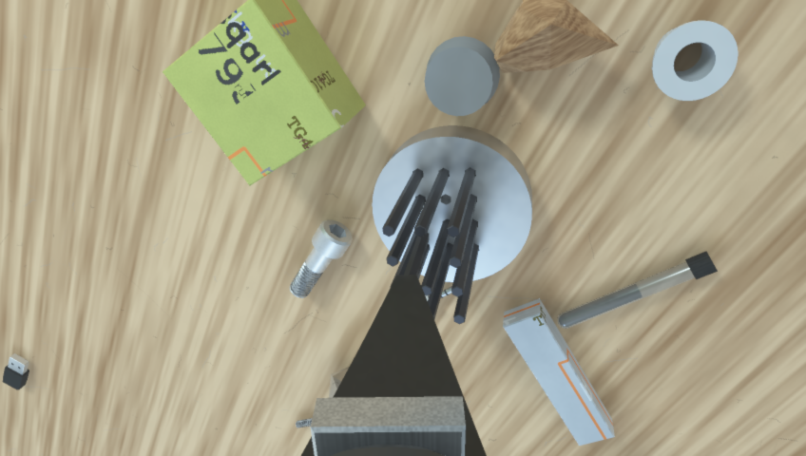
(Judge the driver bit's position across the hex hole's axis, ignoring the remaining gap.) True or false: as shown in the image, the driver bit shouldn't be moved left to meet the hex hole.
True
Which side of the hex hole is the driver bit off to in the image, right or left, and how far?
Left, 3.3 mm
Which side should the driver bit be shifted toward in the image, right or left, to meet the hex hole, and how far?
Right, 3.3 mm
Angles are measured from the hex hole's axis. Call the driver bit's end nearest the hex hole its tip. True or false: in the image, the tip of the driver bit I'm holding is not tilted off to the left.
False
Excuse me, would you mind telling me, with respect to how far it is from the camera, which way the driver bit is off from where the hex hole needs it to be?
Too near the camera
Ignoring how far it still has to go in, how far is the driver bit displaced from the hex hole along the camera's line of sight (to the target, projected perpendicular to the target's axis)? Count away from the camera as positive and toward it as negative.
-0.8 mm
